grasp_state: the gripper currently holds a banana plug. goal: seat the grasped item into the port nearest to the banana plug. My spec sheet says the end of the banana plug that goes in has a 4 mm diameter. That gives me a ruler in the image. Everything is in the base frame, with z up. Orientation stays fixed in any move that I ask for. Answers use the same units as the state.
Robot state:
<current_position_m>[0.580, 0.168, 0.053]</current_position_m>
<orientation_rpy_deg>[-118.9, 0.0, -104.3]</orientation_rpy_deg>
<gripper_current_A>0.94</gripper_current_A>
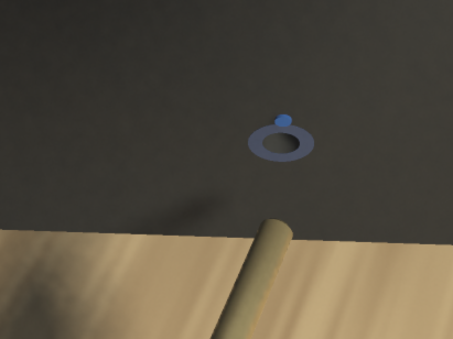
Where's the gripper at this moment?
[0.580, 0.168, 0.053]

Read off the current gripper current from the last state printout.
0.94 A
